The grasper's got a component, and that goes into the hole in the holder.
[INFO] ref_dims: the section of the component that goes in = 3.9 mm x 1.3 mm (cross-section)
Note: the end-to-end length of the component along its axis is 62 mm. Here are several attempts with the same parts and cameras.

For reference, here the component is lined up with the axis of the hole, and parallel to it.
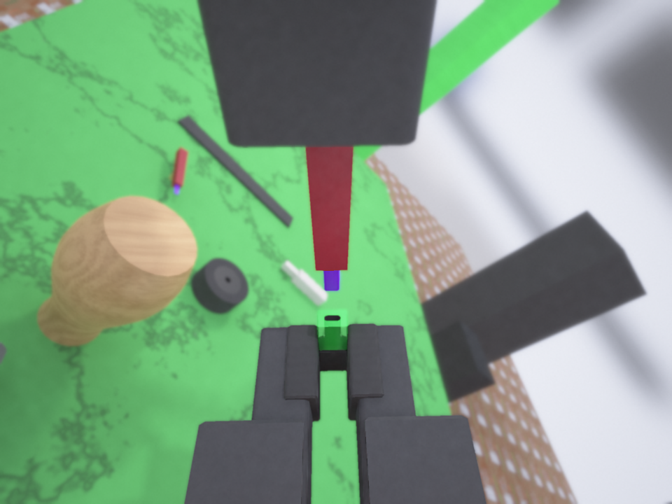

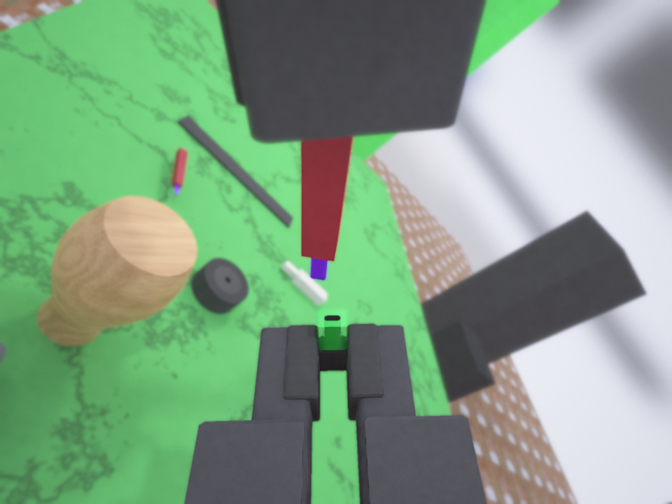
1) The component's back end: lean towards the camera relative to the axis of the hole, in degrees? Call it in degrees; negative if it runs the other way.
3
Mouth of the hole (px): [332, 317]

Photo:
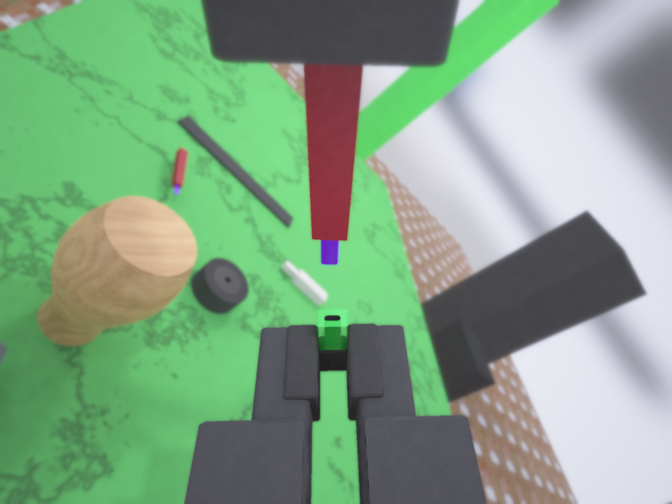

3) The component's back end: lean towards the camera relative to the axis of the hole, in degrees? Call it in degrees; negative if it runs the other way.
2
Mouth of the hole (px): [332, 317]

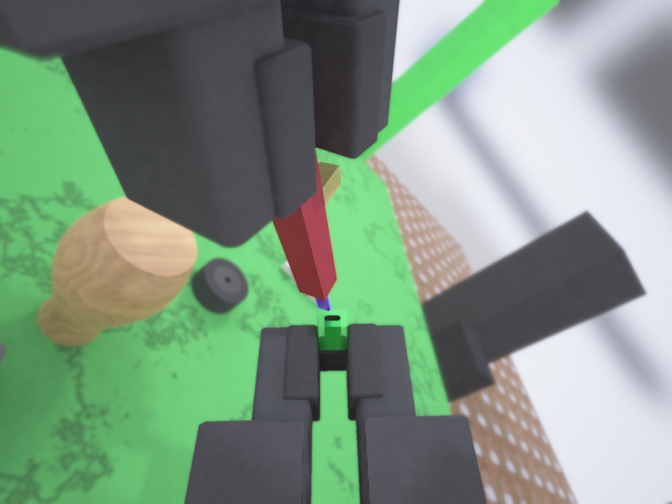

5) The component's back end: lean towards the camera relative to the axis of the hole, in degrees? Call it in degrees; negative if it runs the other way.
5

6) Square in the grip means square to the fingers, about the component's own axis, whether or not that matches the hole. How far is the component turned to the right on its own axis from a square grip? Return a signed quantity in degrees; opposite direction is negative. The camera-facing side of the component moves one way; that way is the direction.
6
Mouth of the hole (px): [332, 317]
